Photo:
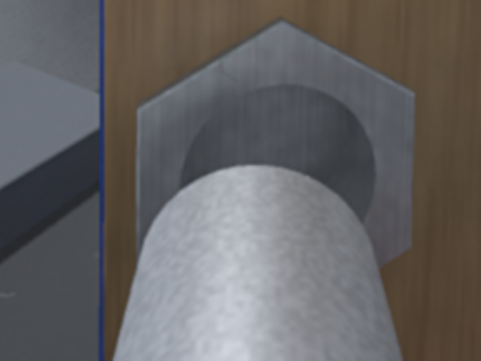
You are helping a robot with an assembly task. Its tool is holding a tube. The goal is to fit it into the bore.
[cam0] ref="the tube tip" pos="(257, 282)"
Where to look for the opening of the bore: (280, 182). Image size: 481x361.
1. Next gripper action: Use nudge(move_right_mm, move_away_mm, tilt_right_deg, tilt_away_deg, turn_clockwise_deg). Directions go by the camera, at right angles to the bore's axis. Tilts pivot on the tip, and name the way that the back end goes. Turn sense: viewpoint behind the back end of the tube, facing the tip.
nudge(6.3, -0.2, 8, 2, 0)
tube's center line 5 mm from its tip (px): (257, 317)
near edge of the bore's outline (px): (257, 88)
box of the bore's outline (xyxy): [180, 84, 375, 279]
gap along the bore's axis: 16.2 mm
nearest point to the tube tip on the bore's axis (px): (304, 264)
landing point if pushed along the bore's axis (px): (241, 196)
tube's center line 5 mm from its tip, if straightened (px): (264, 316)
